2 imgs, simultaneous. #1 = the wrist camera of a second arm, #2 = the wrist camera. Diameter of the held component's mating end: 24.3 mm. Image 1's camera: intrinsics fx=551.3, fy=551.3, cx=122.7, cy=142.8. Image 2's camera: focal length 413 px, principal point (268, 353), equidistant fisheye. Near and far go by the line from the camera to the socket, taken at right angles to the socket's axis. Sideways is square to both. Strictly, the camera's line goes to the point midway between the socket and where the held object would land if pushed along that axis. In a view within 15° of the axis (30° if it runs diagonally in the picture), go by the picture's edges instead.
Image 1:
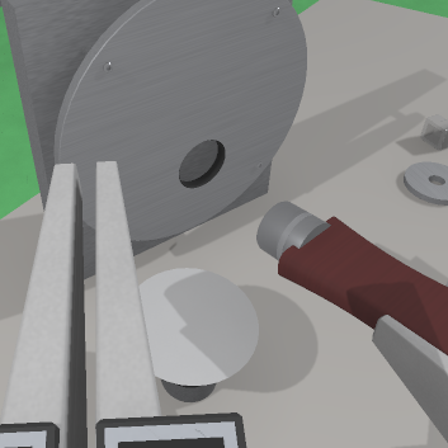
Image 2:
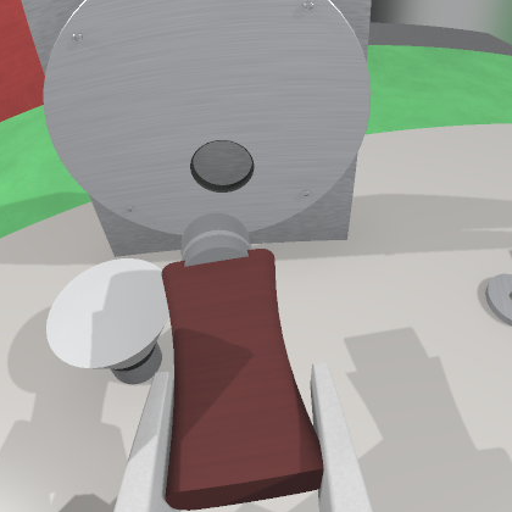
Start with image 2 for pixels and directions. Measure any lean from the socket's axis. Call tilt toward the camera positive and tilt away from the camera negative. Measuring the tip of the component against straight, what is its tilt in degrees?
-7°
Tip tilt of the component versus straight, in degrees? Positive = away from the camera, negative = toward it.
+7°
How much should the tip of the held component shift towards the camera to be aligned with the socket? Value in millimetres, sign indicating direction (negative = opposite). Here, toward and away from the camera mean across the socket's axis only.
-2.6
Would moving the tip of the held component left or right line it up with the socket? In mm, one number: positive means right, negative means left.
0.6
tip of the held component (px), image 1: (274, 224)
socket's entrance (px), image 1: (202, 164)
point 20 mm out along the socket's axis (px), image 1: (226, 186)
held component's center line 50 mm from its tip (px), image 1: (379, 289)
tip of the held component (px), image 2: (214, 240)
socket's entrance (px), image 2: (222, 167)
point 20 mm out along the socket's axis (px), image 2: (220, 191)
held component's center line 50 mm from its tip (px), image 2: (228, 346)
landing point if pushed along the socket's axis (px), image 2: (221, 162)
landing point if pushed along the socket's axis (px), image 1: (202, 160)
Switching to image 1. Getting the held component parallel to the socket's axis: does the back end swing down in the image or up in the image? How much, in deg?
down, 9°
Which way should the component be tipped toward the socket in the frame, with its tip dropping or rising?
rising
